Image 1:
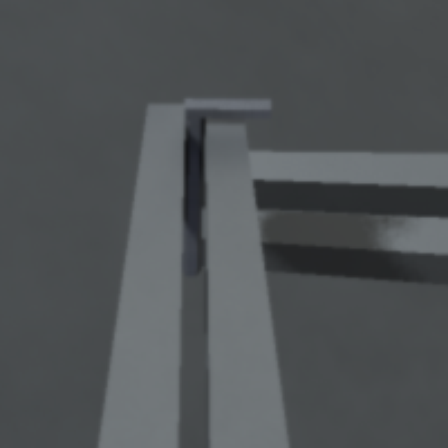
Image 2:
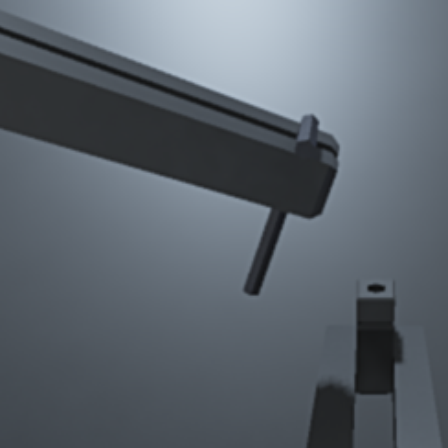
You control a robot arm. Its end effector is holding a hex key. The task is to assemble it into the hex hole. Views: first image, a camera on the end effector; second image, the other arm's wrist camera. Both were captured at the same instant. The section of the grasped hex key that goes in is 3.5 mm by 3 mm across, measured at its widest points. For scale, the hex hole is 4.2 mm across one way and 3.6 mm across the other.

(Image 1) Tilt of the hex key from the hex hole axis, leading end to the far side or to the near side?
Near side
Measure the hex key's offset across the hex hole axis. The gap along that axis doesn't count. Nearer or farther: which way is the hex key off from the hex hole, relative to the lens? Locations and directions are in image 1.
Nearer
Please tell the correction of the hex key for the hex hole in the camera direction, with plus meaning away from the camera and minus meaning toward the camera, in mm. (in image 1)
+24 mm
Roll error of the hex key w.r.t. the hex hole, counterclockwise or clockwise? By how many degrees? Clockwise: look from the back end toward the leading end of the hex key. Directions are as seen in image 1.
Hard to tell from this view: somewhere between 23° clockwise and 6° counterclockwise. I'd look again from closer, or from another side.
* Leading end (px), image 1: (191,271)
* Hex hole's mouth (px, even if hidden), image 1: (172,163)
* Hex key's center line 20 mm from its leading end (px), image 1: (193,181)
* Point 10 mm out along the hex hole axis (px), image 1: (172,132)
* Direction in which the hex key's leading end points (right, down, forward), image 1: [-0.05, 0.89, 0.45]
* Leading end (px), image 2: (251,291)
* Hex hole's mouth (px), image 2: (376,288)
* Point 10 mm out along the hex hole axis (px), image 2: (377,242)
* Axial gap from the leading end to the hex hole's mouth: 1 mm
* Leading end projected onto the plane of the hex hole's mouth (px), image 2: (251,297)
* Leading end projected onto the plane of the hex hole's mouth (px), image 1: (191,274)
